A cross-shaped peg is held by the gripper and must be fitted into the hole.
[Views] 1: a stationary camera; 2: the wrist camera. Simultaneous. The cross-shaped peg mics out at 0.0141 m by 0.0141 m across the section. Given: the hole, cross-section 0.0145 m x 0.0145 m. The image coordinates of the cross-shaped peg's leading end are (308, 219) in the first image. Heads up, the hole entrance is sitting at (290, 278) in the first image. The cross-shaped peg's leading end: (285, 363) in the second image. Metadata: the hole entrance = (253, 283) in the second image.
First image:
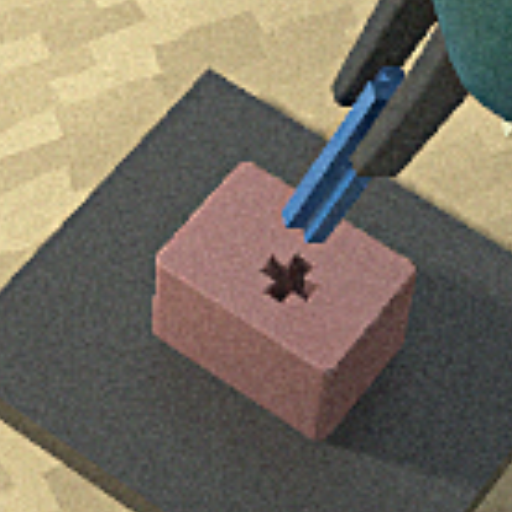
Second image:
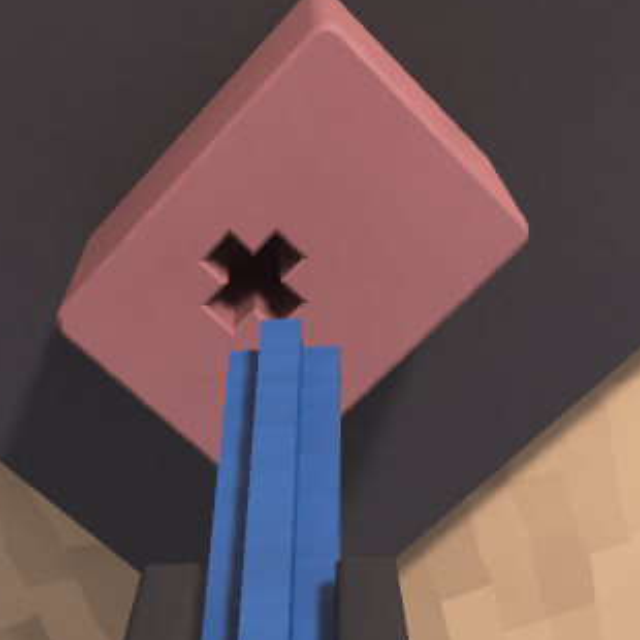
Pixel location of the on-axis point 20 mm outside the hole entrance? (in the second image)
(252, 331)
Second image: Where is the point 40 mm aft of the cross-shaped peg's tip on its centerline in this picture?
(274, 591)
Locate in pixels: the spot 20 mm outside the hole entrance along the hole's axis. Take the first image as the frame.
(295, 237)
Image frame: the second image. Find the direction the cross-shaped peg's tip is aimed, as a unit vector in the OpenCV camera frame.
[0.06, -0.74, 0.67]
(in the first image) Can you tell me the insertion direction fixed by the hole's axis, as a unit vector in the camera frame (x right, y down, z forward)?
[-0.02, 0.57, 0.82]
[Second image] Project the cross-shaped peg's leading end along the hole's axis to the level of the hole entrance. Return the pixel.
(284, 310)
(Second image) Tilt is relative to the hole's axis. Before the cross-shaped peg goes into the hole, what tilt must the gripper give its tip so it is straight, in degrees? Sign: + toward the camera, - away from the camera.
-17°
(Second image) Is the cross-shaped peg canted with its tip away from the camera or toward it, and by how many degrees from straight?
Tip toward the camera, 17°
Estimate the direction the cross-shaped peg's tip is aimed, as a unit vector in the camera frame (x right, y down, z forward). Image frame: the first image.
[-0.32, 0.54, 0.78]
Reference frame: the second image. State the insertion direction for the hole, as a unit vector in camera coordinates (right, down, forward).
[0.03, -0.51, 0.86]
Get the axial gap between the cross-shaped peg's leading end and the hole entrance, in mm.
21 mm
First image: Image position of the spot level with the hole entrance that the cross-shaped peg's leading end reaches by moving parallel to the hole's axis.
(303, 262)
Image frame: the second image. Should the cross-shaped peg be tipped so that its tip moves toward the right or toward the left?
Its tip should move toward the left.
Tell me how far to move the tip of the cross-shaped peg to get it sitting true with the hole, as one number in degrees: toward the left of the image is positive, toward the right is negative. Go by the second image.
2°
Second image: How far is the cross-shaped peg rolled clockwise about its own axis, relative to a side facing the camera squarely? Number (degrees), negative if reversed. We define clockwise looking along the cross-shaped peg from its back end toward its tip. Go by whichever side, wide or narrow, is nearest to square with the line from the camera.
-7
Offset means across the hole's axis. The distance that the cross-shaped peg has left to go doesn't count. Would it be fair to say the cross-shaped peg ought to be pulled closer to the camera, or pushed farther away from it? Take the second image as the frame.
pulled
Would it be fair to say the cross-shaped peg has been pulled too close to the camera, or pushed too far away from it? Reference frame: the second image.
pushed
